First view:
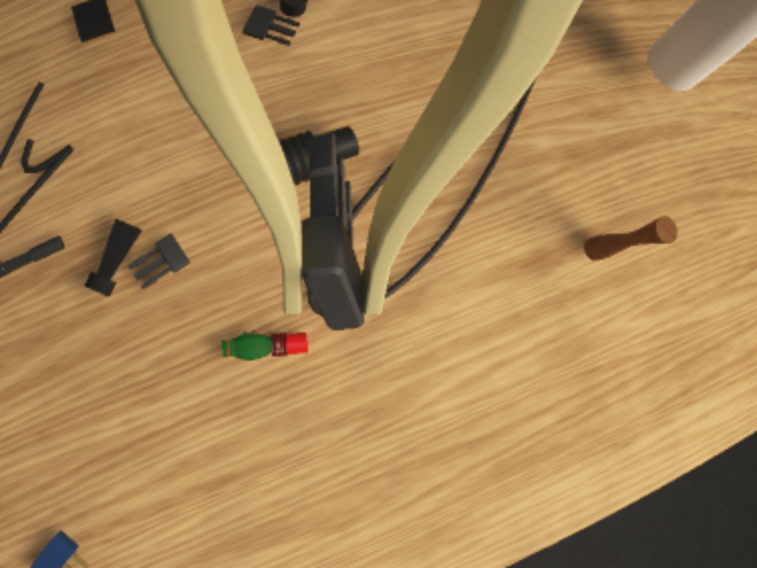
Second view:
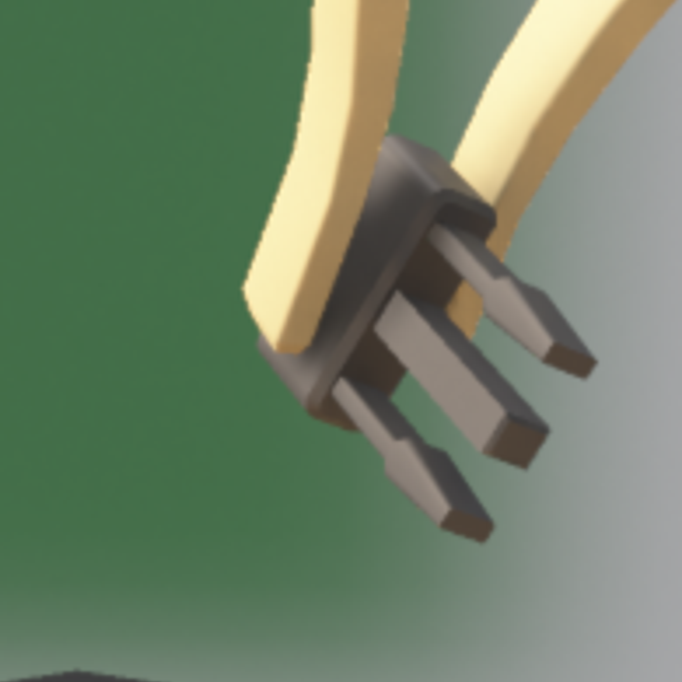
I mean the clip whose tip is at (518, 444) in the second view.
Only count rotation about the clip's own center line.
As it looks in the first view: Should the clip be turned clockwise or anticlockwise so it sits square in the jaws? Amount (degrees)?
clockwise, 16°

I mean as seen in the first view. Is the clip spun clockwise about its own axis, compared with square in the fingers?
no

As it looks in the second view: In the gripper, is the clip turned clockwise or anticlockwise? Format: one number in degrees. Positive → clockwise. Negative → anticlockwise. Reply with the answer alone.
16
